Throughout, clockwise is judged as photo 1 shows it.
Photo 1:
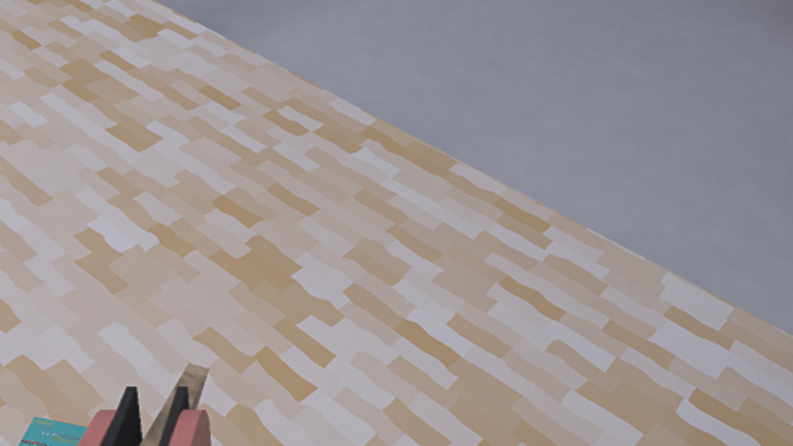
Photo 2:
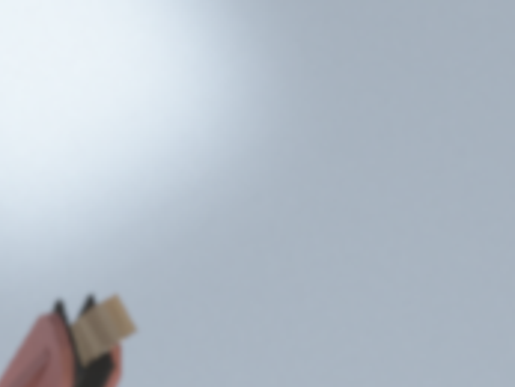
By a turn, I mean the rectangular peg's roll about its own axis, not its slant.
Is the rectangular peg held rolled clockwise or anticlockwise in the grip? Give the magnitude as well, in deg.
Clockwise, 18°
